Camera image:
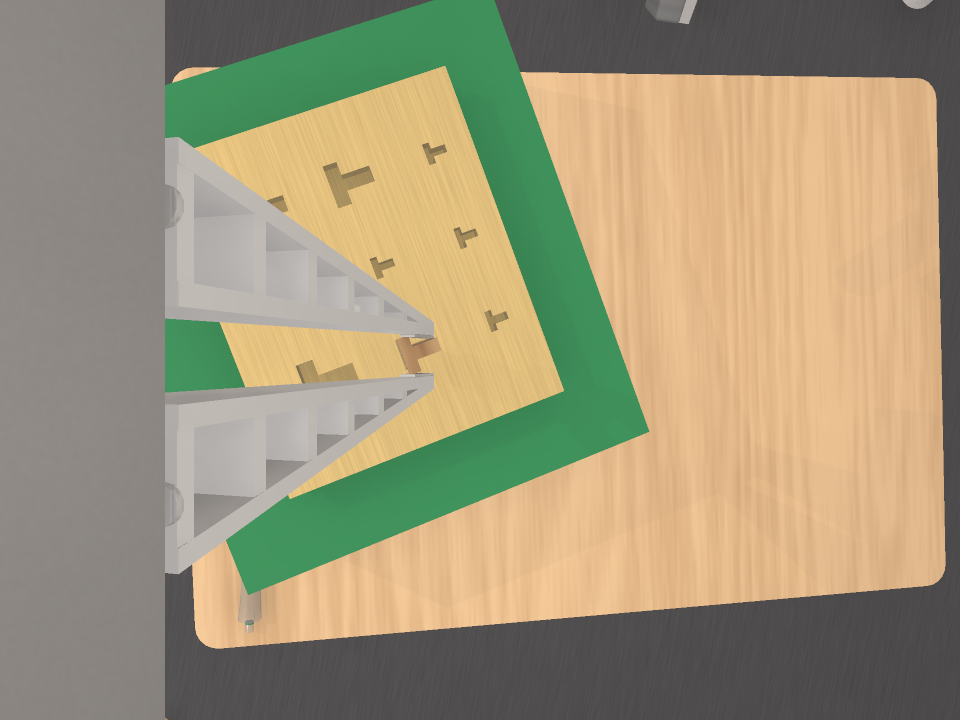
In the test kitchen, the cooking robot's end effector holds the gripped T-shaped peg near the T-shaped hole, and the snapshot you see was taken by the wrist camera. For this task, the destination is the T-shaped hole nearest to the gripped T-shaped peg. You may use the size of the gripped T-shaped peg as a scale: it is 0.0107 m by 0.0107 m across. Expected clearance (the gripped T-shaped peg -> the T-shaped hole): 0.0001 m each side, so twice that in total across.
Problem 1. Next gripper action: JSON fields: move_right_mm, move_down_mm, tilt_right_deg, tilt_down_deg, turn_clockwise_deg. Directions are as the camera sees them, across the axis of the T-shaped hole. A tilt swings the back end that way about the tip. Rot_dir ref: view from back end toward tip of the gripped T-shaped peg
{"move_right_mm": 0.0, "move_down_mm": 0.1, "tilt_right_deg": 0, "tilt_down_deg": 0, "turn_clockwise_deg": 0}
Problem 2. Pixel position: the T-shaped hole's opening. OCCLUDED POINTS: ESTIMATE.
x=415, y=349
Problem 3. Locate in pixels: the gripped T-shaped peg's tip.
x=416, y=349
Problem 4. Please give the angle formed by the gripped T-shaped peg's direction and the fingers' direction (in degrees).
23
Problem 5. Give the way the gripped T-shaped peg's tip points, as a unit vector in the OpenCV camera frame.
[-0.12, -0.02, 0.99]
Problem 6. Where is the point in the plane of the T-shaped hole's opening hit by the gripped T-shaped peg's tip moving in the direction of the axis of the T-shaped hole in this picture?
x=415, y=349
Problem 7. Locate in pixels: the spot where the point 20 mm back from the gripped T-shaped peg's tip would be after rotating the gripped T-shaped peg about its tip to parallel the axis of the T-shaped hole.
x=419, y=350
